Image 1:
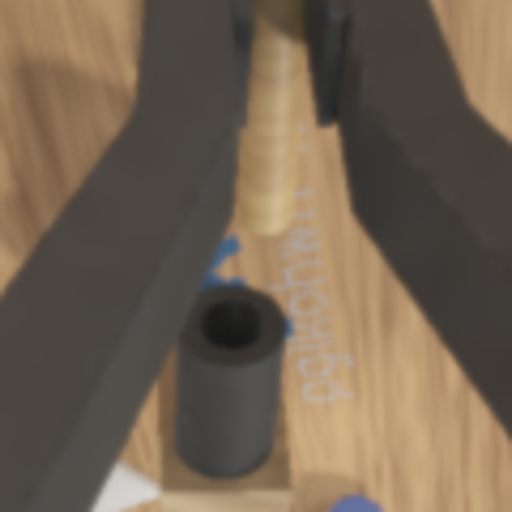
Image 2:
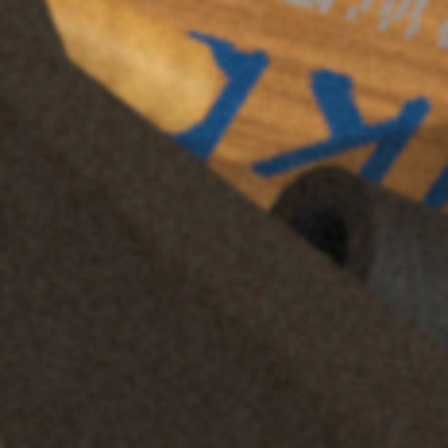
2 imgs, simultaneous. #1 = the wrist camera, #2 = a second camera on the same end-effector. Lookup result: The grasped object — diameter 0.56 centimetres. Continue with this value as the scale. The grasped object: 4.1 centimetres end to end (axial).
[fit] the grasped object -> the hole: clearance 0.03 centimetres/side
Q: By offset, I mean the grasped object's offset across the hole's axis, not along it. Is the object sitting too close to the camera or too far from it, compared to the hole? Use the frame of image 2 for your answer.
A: Too far
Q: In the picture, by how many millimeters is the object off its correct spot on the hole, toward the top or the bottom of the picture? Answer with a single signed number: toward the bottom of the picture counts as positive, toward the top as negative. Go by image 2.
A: -5.9 mm
